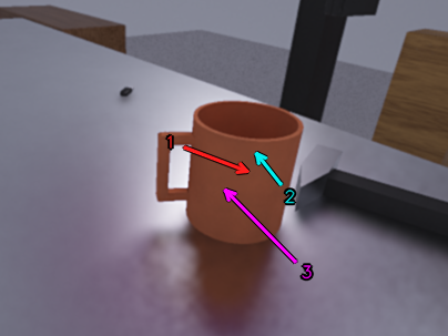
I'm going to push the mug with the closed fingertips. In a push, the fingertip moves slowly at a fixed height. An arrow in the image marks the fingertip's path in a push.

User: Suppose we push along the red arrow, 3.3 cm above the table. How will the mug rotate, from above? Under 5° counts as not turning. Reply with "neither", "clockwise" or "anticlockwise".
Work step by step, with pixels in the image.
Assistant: The push goes from (184, 147) to (247, 171).
In the image, it goes mostly right.
The center of mass is at (231, 176). Projected to the push's height, it's at (231, 181).
The push's line passes above the center of mass.
Pushing right, above the center of mass, turns it clockwise.
Answer: clockwise
